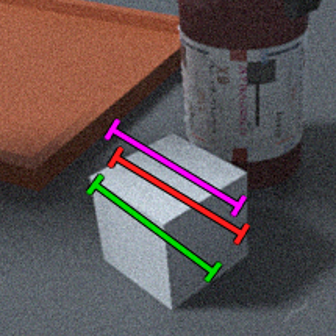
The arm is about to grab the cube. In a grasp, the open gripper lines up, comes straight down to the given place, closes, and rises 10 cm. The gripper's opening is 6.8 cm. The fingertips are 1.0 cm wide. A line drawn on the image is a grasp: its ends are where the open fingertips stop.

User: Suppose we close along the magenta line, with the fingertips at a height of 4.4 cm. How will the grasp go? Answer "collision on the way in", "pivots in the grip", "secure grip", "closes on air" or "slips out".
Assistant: closes on air
